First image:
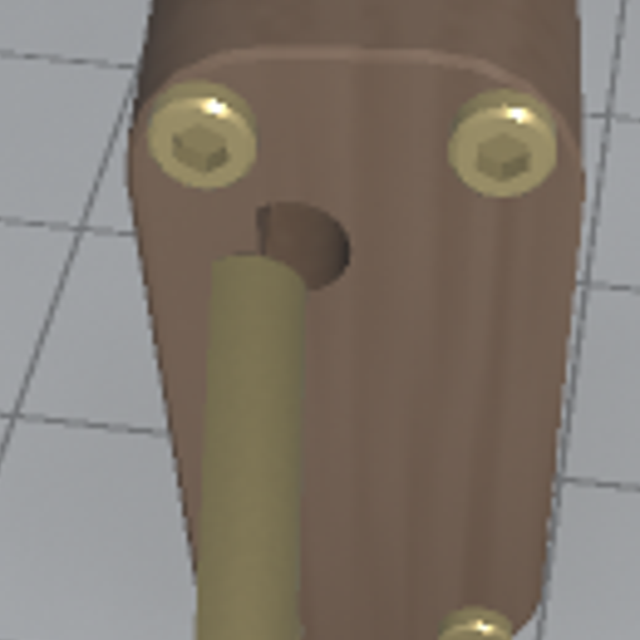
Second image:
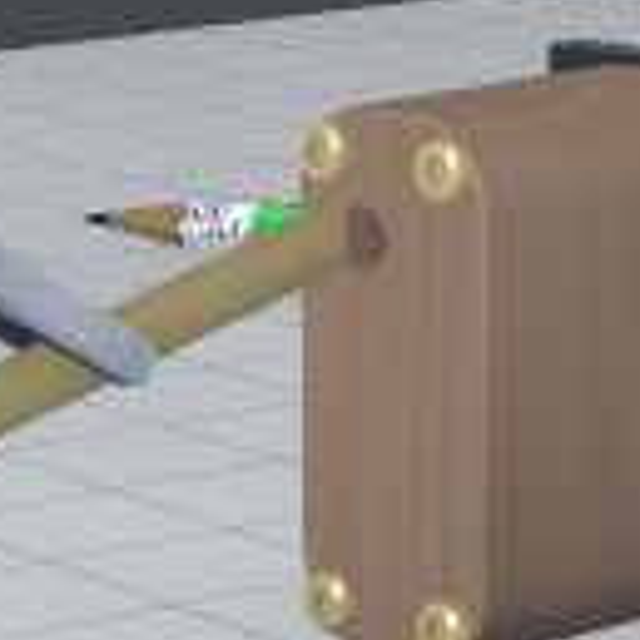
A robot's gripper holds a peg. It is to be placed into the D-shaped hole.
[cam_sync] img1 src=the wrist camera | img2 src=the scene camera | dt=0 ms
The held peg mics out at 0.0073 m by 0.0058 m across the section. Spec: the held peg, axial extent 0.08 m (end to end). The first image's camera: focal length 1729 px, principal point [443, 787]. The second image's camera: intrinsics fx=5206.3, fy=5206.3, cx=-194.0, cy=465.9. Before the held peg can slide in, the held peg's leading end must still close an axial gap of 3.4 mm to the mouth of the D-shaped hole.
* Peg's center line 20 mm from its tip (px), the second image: [194, 304]
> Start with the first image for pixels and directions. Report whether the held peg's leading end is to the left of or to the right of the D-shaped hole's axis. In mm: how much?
2.5 mm left
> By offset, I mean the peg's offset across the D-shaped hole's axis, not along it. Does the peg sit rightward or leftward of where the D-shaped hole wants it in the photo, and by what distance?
Leftward, 2.5 mm
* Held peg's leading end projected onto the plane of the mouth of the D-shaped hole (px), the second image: [346, 237]
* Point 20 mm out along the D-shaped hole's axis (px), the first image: [271, 480]
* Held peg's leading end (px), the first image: [250, 284]
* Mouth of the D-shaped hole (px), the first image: [293, 248]
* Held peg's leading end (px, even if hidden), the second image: [323, 241]
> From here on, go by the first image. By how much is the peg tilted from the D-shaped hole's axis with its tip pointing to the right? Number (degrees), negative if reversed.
-3
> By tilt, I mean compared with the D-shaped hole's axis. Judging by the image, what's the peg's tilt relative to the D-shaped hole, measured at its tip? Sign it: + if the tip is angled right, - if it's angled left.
-3°
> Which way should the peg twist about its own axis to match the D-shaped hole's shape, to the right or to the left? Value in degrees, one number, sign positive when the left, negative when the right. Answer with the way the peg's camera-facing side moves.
-1
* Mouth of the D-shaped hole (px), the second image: [362, 239]
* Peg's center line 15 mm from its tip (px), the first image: [242, 489]
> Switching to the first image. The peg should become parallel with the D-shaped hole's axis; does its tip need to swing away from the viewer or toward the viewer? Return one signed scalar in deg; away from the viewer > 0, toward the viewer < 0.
12
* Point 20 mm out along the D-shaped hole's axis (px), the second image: [226, 264]
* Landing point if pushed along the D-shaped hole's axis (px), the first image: [254, 248]
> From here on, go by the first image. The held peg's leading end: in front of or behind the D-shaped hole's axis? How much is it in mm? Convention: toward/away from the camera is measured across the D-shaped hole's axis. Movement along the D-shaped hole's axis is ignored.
0.4 mm behind
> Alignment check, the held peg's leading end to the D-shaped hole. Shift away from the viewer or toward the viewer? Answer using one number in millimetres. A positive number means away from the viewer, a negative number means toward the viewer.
-0.4
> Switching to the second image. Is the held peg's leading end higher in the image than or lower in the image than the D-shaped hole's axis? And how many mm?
0.6 mm higher
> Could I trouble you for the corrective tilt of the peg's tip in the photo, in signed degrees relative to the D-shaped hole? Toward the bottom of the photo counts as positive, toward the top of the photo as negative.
+12°
